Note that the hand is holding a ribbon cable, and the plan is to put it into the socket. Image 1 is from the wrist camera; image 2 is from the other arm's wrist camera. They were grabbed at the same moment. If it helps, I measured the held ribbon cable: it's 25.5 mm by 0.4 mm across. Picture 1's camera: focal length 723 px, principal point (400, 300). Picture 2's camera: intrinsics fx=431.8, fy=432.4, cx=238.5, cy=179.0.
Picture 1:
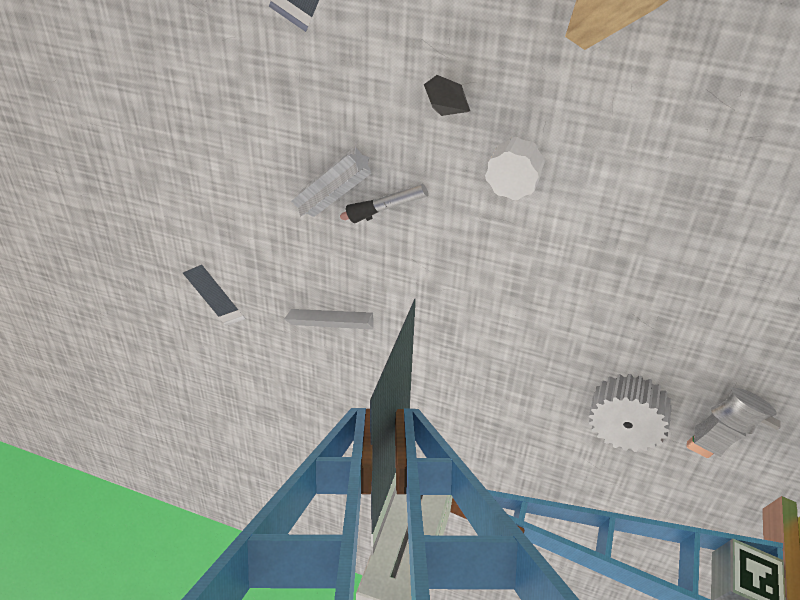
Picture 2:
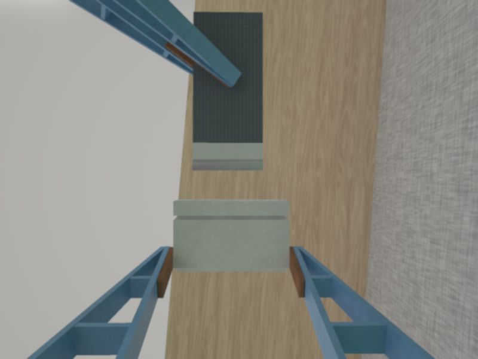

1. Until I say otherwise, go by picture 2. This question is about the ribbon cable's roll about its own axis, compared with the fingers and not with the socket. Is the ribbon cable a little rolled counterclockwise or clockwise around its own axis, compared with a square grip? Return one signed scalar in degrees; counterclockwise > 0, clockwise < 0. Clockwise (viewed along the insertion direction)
-18
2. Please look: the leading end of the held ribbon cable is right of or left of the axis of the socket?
left
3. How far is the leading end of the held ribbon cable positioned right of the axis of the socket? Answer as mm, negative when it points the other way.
-1.4
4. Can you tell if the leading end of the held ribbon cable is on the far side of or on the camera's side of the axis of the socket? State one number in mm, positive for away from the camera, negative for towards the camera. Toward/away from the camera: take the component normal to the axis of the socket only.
+4.8
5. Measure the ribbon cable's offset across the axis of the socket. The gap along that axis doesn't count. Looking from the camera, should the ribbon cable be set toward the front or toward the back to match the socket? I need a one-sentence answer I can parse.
It should be set toward the front.
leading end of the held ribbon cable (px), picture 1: (390, 505)
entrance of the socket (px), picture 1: (409, 527)
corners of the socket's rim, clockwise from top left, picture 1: (422, 482), (426, 483), (395, 577), (390, 576)
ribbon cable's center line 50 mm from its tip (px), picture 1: (393, 373)
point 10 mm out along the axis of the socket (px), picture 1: (410, 507)
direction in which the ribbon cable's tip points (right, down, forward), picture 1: [-0.02, 0.70, 0.71]
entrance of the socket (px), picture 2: (231, 200)
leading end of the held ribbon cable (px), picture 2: (227, 170)
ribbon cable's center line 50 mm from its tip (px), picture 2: (228, 33)
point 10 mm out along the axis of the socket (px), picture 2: (231, 171)
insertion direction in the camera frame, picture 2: [0.00, 1.00, -0.02]
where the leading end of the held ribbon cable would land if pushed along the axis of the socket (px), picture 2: (227, 199)
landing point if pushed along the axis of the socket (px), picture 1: (389, 527)
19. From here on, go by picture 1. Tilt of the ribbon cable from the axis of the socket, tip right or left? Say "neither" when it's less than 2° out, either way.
neither
